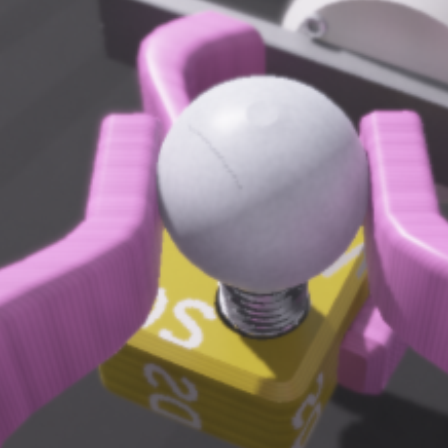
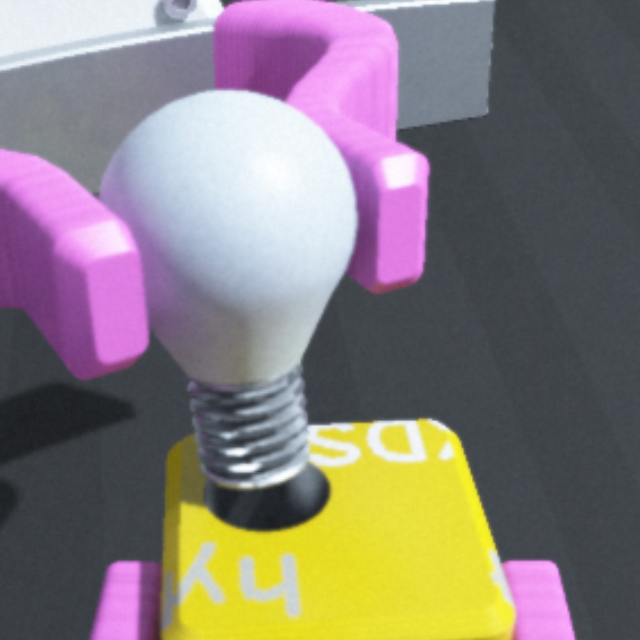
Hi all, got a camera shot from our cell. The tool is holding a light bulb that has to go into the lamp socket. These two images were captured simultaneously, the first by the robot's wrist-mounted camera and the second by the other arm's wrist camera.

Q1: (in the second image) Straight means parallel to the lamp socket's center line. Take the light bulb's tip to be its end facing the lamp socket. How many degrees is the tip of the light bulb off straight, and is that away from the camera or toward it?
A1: 7°, toward the camera
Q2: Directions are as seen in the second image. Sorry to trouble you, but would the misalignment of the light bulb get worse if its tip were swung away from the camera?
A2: No
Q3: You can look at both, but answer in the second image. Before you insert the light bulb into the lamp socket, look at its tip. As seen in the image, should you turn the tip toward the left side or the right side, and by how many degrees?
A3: The left side, 4 degrees
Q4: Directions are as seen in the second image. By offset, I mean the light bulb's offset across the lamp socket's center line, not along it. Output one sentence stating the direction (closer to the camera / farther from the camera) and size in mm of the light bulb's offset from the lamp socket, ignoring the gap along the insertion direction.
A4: The light bulb is 2 mm farther from the camera.
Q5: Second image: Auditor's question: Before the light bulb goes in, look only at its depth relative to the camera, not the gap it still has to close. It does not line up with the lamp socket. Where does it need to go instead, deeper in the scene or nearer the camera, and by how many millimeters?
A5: Nearer the camera, 2 mm
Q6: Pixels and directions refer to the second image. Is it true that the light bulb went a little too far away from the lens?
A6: Yes
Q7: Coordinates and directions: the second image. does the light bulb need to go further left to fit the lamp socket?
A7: no
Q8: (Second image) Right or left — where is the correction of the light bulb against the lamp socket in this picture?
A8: Right
